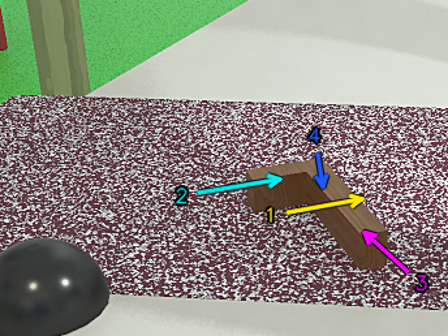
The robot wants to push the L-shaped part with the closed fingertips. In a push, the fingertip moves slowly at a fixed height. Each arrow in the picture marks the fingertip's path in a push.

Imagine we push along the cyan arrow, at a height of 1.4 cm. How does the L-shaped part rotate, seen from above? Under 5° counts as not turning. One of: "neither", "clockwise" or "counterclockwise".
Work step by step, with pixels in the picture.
The push goes from (199, 192) to (279, 179).
In the picture, it goes mostly right.
The center of mass is at (322, 204). Projected to the push's height, it's at (322, 199).
The push's line passes above the center of mass.
Pushing right, above the center of mass, turns it clockwise.
Answer: clockwise
